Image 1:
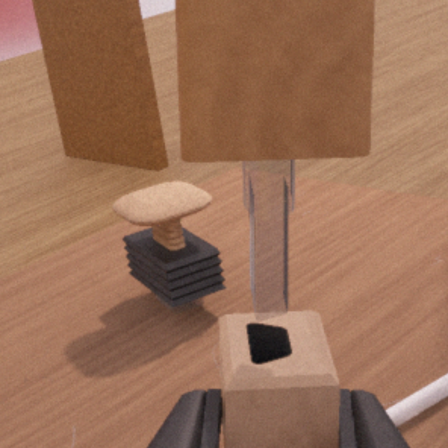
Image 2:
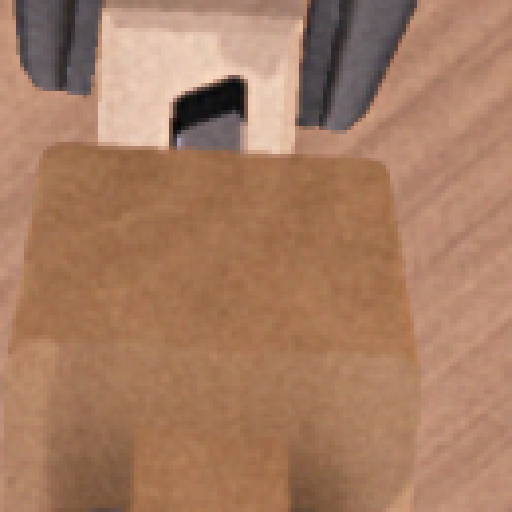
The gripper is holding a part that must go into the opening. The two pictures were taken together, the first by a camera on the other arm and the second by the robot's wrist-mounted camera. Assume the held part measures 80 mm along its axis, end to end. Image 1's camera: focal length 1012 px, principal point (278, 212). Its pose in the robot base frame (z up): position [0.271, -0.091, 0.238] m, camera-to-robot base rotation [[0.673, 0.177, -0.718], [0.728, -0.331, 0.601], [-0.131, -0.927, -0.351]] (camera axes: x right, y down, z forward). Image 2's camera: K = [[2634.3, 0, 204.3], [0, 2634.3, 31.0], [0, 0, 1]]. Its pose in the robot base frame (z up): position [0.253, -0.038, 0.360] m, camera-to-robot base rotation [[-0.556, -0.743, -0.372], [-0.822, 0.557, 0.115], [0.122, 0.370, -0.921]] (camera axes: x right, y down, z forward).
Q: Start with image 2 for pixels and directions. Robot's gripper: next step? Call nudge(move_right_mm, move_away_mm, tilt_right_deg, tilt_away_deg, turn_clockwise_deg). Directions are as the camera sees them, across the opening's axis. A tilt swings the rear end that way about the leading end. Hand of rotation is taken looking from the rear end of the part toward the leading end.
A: nudge(0.0, 0.2, 0, 0, 0)
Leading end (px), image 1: (269, 303)
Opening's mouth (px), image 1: (269, 342)
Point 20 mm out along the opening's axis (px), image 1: (268, 215)
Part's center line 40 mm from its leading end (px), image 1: (267, 27)
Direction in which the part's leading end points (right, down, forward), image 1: [0.00, 0.93, 0.36]
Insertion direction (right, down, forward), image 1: [0.00, 0.93, 0.36]
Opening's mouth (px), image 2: (207, 147)
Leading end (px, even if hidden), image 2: (206, 176)
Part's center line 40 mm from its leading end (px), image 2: (204, 424)
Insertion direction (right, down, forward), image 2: [0.01, -0.34, 0.94]
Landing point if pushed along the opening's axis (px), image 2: (207, 145)
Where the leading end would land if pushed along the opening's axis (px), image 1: (269, 342)
